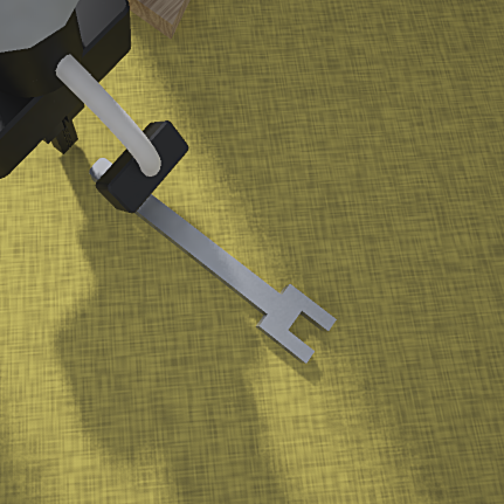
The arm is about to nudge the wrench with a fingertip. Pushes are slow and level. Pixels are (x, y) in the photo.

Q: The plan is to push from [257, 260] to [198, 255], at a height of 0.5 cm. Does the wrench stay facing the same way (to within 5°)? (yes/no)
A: yes

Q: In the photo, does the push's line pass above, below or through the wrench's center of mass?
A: Through it

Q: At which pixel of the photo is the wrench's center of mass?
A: [212, 258]

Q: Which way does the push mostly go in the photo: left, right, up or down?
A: left
